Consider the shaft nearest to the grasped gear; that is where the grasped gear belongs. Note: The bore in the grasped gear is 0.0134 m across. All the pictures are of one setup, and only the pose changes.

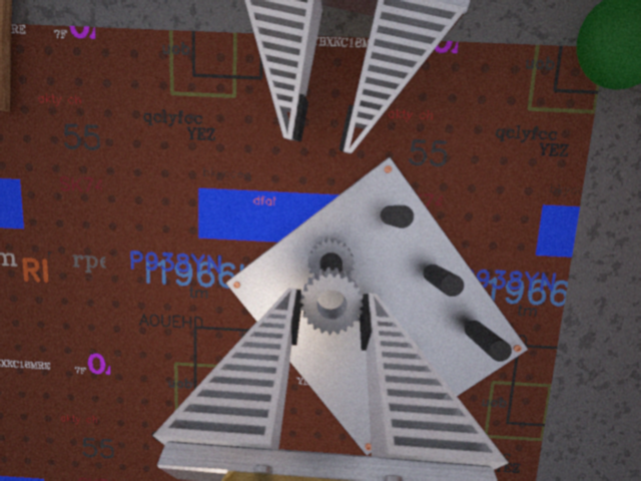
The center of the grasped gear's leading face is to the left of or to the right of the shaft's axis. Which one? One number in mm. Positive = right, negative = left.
-0.7

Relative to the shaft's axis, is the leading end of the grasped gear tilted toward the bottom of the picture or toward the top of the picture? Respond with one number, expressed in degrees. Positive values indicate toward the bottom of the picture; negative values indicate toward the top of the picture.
0
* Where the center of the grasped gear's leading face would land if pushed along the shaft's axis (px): (330, 287)

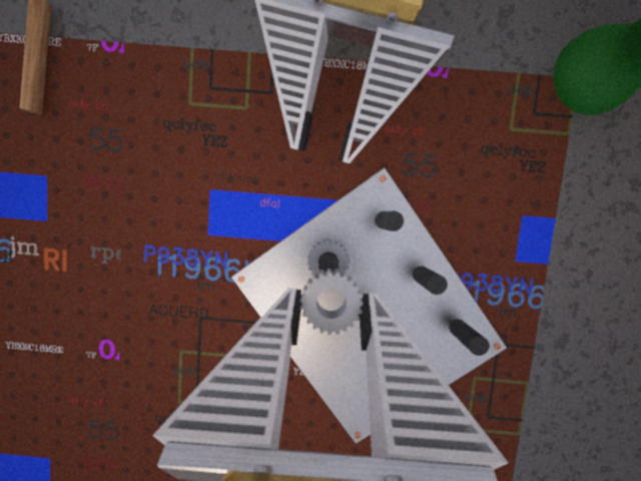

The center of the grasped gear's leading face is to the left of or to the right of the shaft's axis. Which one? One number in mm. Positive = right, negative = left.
0.8

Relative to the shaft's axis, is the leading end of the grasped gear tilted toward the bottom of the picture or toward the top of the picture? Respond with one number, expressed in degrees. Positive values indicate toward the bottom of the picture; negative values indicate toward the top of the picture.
4
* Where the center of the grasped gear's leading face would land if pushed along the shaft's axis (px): (330, 281)

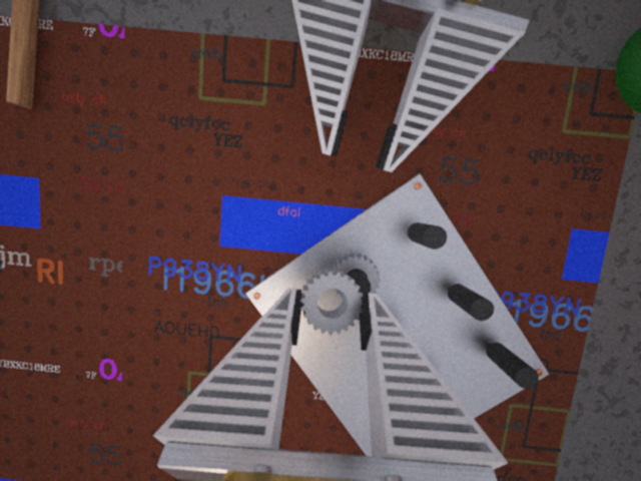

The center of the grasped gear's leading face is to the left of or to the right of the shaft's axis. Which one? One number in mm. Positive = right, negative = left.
-16.0

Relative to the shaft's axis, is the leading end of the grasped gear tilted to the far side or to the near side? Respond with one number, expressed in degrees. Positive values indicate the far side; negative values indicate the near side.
4
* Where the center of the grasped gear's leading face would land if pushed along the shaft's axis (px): (328, 290)

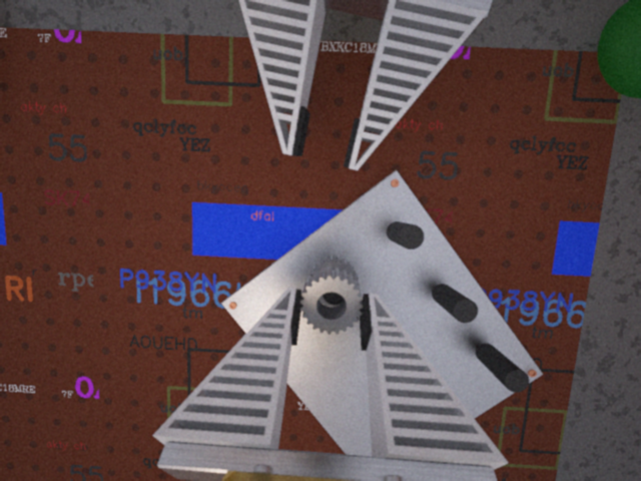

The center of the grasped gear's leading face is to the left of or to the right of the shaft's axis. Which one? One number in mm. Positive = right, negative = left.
-1.7

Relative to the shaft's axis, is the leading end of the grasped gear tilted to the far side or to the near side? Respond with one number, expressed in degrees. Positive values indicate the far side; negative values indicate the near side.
-5
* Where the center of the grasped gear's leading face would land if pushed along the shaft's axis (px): (331, 292)
